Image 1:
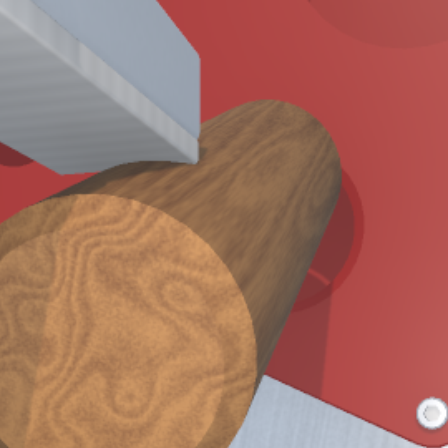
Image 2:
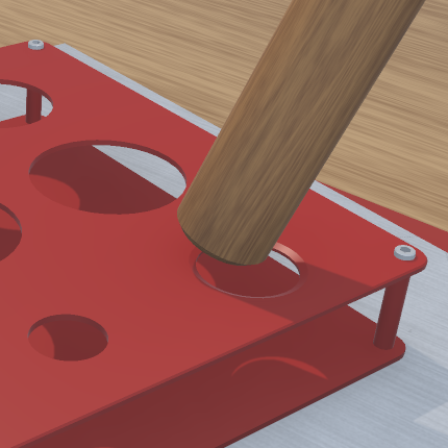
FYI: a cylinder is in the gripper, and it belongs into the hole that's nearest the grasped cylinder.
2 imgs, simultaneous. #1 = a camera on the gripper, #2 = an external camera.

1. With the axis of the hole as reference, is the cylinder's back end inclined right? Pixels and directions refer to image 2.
yes
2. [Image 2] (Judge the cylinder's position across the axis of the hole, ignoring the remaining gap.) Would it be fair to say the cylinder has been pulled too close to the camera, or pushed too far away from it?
pushed
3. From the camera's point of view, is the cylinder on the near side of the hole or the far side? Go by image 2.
The far side.
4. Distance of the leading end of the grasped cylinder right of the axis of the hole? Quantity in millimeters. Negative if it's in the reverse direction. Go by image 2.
-7.4
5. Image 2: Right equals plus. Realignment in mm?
7.4 mm
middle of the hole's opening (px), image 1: (280, 229)
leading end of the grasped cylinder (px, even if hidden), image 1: (268, 175)
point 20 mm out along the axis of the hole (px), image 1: (245, 208)
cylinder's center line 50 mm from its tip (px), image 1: (215, 231)
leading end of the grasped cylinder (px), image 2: (218, 238)
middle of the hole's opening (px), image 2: (248, 265)
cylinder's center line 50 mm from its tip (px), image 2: (329, 49)
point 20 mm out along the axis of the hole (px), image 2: (260, 187)
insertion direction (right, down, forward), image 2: [-0.05, 0.83, 0.55]
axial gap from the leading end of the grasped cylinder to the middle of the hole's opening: 4.9 mm
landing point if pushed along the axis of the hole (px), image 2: (216, 256)
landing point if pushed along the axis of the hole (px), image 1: (276, 181)
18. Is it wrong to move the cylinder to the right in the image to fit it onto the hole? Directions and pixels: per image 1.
No
